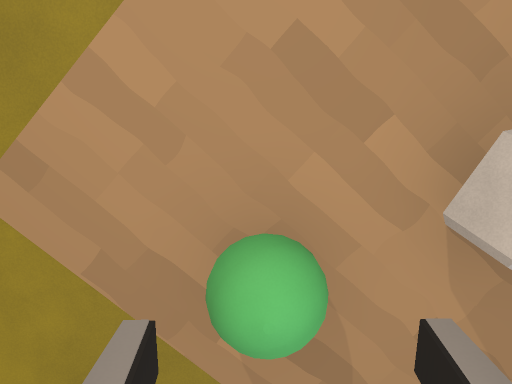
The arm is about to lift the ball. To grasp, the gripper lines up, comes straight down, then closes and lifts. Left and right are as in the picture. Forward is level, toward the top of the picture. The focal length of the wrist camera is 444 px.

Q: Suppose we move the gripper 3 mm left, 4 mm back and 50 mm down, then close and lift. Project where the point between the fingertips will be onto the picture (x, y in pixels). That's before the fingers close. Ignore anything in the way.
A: (267, 274)

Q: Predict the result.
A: It's held firmly, and lifts cleanly.

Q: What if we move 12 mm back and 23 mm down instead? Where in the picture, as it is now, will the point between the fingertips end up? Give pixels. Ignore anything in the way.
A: (280, 335)

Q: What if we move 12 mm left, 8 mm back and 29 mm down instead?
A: (242, 315)
